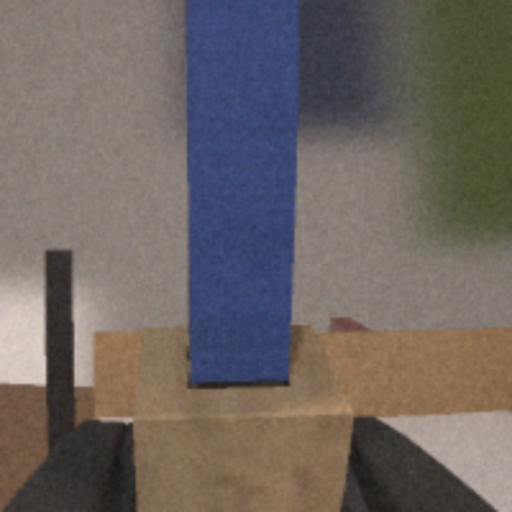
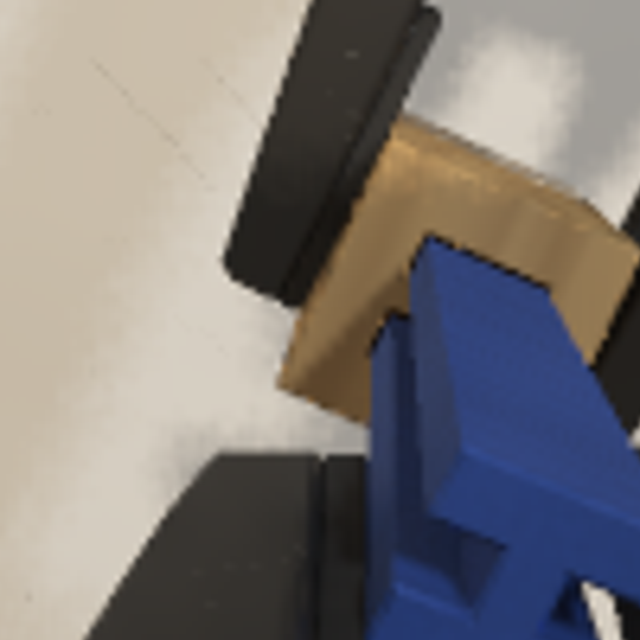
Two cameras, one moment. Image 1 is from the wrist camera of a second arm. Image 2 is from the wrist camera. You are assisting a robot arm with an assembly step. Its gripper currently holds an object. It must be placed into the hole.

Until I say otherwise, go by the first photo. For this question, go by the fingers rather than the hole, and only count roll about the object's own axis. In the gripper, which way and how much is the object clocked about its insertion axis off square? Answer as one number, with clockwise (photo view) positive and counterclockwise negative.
26°
